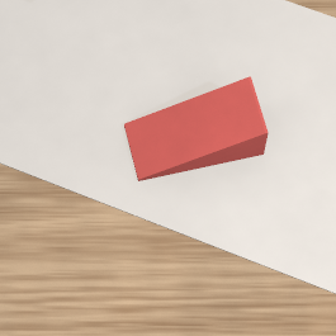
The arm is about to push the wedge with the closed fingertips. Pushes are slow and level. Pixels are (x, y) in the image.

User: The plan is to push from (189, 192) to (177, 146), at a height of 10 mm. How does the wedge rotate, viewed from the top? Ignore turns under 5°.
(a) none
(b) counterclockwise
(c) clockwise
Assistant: c

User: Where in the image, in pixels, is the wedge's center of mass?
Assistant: (211, 128)

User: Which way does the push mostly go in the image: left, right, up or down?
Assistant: up
